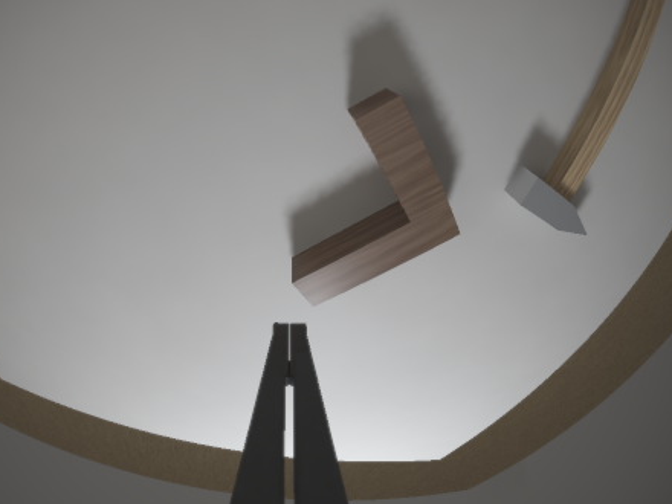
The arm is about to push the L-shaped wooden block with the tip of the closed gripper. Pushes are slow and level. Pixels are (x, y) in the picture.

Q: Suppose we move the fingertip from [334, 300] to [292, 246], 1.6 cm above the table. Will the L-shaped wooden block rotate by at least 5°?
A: Yes.
